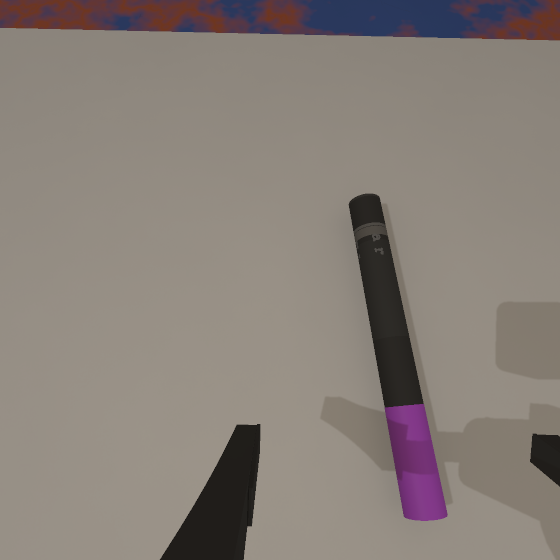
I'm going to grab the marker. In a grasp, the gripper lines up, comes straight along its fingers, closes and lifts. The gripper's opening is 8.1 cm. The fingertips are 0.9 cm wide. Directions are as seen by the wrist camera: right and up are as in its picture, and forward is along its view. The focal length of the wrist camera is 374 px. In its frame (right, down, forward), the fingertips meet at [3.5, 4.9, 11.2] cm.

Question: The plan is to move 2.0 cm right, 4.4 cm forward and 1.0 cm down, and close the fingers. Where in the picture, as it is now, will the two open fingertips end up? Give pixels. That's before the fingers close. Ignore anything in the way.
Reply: [313, 418] and [507, 424]

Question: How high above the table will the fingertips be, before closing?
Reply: 0.7 cm

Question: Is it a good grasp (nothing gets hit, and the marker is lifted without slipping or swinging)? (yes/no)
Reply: yes
